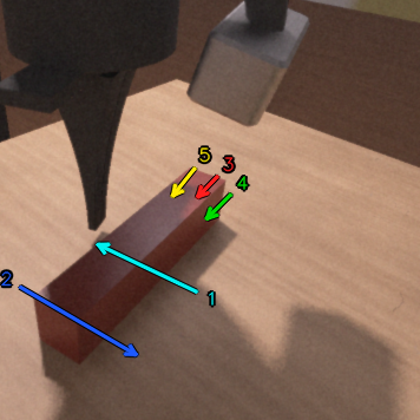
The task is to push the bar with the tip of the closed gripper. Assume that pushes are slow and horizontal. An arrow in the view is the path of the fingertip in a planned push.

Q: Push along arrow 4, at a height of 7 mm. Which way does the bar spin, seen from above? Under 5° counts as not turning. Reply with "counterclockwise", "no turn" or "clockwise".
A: no turn
